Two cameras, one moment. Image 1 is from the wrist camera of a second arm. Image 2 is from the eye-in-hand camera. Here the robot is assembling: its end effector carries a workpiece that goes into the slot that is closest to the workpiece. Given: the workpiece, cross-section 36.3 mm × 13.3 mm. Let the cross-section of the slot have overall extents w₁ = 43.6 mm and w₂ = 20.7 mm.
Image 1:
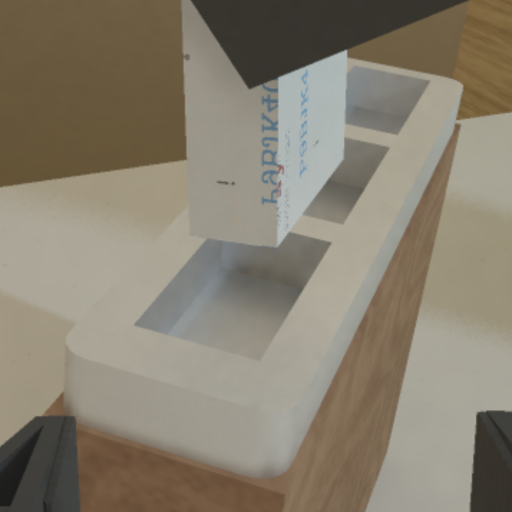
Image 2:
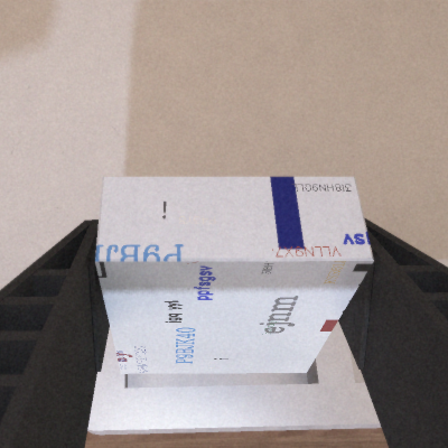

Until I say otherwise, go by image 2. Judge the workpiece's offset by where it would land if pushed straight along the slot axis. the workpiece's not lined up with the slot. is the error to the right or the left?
to the left
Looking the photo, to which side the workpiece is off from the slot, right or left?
Left
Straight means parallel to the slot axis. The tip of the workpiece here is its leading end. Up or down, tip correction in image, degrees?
Up 7°
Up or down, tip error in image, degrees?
Down 7°
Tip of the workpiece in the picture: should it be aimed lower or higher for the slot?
higher
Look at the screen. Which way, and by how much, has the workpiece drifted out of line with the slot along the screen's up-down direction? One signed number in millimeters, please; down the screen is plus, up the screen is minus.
+4.1 mm
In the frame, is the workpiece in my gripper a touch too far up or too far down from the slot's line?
down
